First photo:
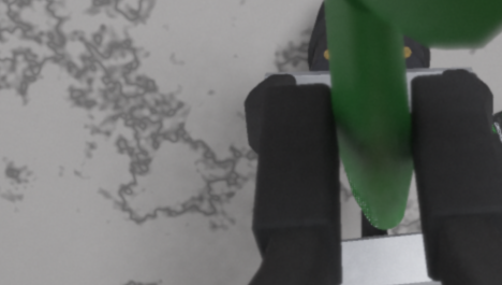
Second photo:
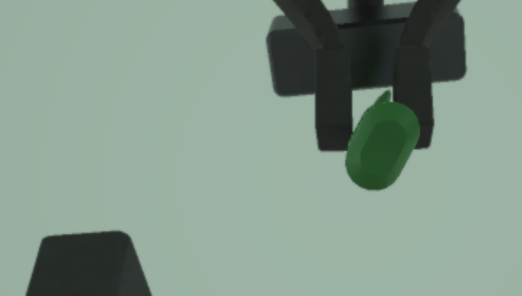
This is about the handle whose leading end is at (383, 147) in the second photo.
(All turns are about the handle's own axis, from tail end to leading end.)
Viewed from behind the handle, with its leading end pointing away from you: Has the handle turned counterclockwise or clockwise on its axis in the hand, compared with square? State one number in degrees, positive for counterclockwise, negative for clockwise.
29.7
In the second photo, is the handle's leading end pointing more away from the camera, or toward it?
Toward
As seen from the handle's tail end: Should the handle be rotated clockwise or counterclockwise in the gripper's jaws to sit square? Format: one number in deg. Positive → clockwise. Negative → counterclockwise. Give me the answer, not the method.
29.7
